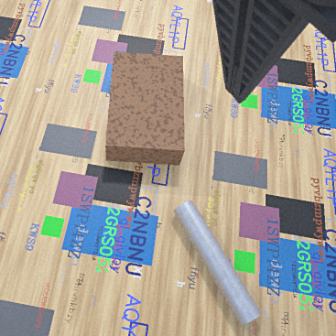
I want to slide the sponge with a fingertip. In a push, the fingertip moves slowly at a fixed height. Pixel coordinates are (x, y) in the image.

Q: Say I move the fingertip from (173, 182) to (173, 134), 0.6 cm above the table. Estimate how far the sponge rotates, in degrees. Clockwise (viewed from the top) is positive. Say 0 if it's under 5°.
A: -12
